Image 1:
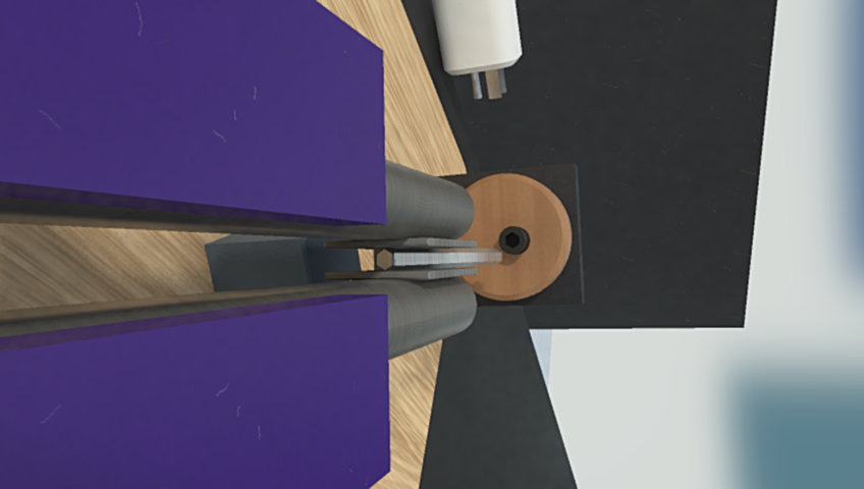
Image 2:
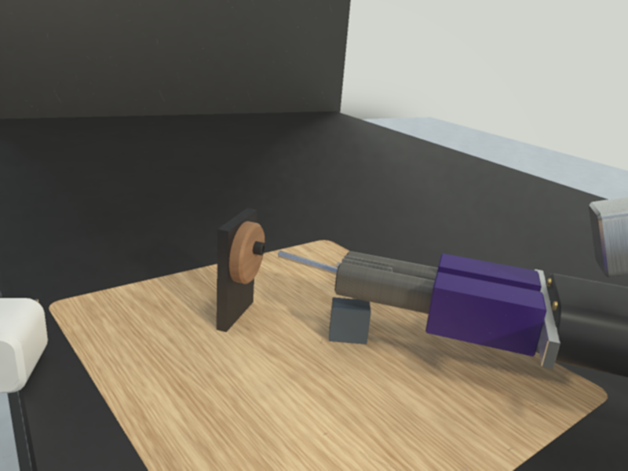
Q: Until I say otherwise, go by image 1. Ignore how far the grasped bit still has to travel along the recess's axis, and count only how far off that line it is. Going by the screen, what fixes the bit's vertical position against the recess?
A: Bring it higher
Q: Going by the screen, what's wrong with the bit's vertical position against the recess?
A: It's low
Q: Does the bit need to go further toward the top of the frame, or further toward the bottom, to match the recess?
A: Further toward the top
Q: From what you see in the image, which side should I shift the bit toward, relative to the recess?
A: The right
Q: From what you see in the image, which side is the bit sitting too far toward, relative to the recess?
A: The left
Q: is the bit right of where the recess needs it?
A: no
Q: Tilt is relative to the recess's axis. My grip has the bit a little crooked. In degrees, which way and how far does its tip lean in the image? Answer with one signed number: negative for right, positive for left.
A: -6.0°
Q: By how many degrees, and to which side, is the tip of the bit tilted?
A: 6.0° to the right
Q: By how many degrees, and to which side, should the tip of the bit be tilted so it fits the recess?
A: 6.0° to the left
